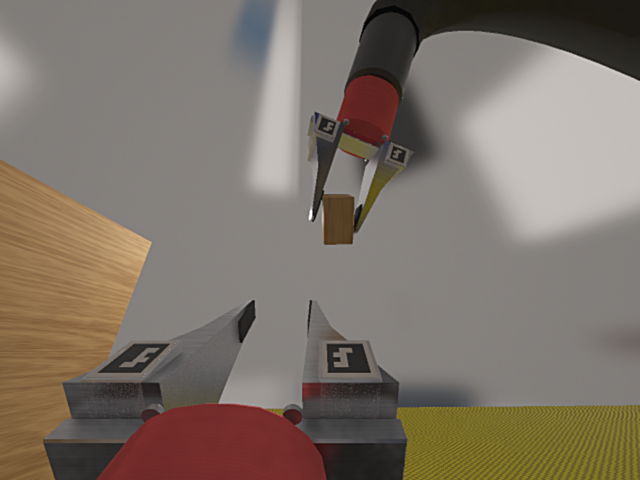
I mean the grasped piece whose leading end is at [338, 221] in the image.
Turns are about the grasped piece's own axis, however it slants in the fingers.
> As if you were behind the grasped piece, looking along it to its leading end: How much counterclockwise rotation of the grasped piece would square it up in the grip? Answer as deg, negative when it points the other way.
20

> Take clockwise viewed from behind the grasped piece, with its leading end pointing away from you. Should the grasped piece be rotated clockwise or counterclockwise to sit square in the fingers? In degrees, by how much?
20 degrees counterclockwise
